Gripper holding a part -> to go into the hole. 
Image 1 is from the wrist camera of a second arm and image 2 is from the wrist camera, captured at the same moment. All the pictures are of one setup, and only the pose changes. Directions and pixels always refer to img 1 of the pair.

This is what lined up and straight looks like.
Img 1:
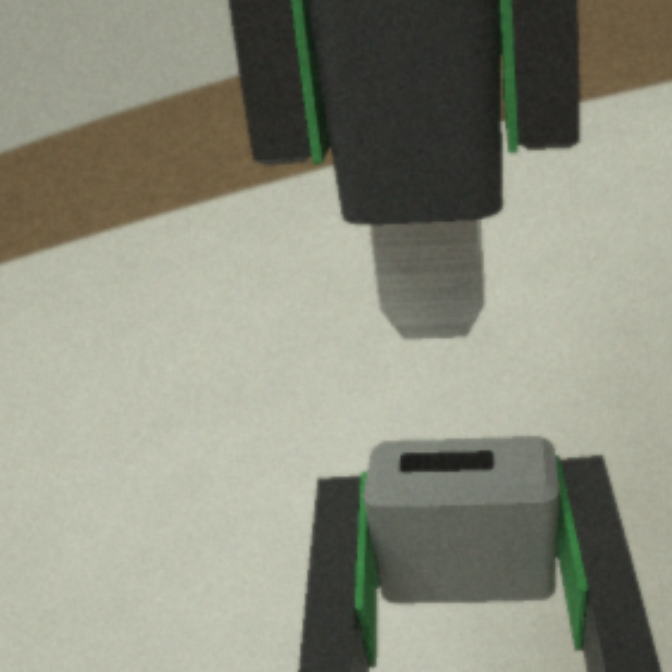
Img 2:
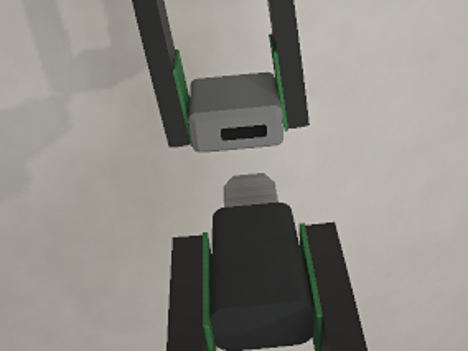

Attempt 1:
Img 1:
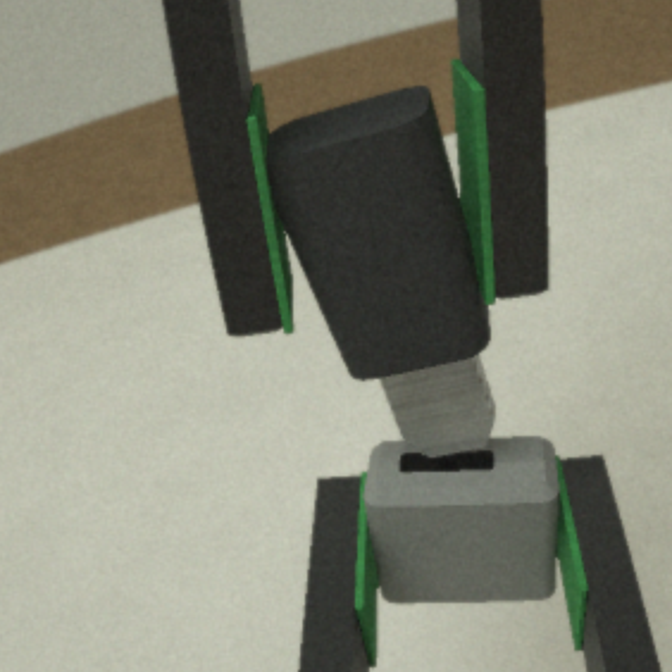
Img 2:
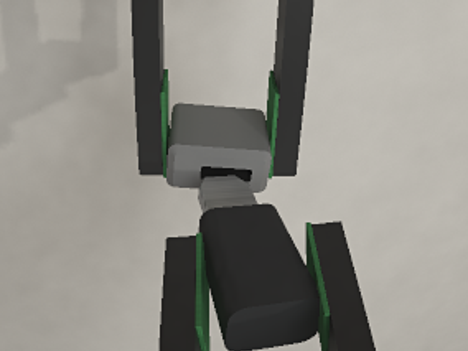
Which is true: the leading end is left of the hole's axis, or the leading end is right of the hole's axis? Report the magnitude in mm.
Right, 2 mm
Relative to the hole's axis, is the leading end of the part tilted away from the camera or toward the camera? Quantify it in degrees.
0°
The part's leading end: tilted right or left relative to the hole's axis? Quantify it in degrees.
Right, 12°

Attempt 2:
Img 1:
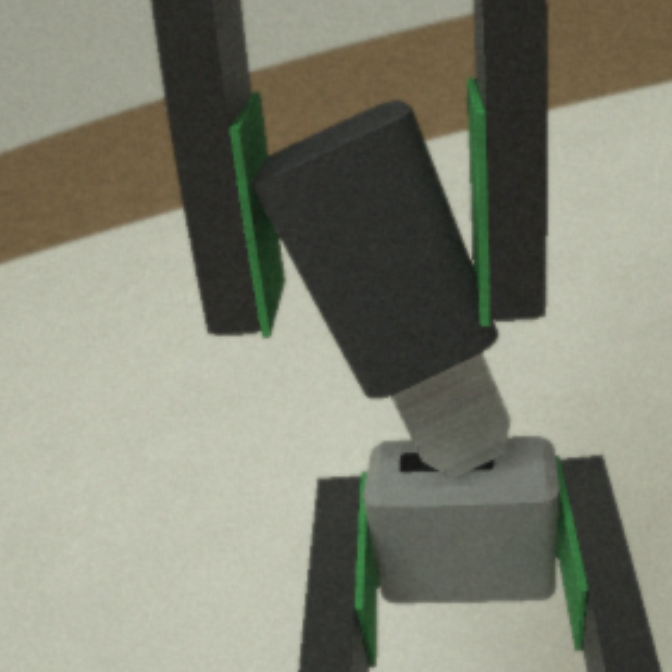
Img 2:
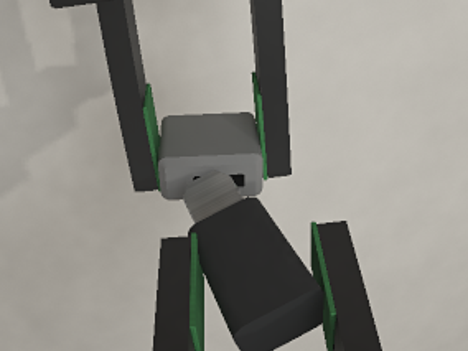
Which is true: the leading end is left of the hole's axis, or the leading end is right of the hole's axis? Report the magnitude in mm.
Right, 5 mm
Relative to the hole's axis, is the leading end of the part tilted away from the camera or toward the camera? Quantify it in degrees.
Toward, 5°
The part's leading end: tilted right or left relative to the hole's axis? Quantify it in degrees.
Right, 18°

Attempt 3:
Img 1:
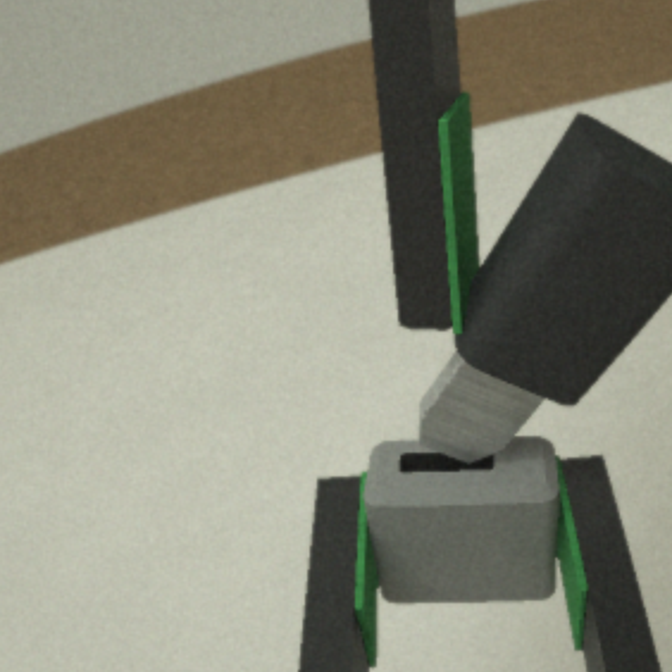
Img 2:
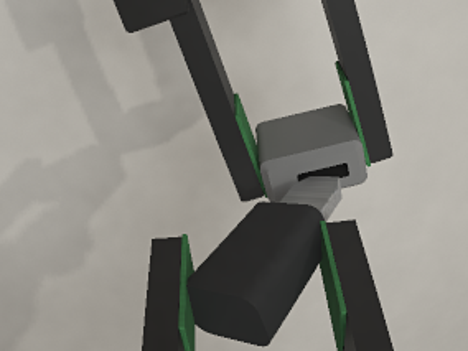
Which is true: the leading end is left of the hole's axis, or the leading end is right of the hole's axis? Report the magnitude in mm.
0 mm
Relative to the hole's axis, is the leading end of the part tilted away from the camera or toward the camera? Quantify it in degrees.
Away, 5°
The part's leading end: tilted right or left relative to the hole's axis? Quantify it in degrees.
Left, 33°

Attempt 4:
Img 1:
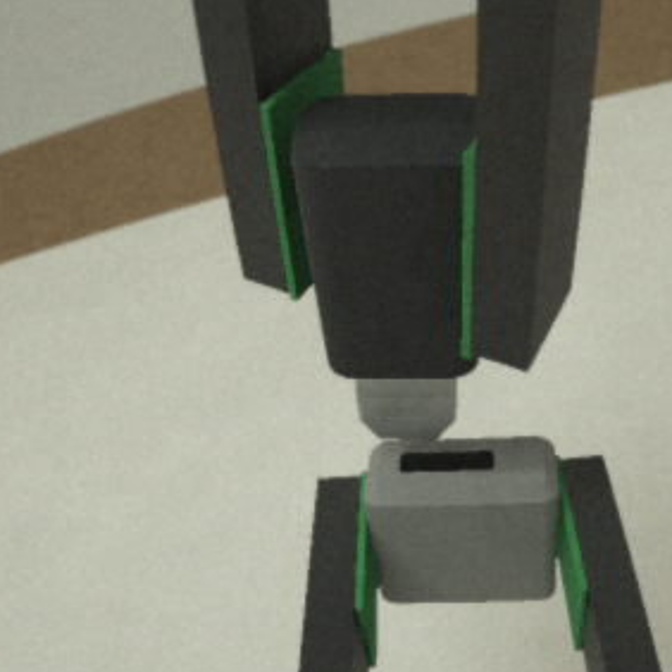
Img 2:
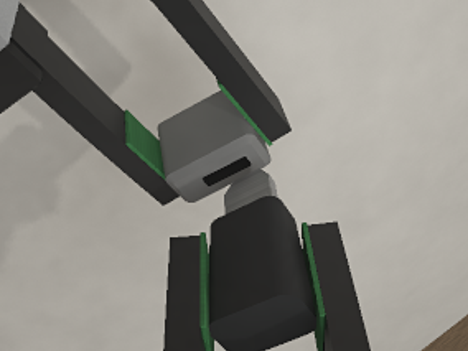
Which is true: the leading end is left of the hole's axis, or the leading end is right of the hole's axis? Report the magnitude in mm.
Left, 5 mm
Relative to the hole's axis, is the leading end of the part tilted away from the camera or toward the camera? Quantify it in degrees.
Away, 13°
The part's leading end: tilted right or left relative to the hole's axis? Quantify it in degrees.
Left, 3°
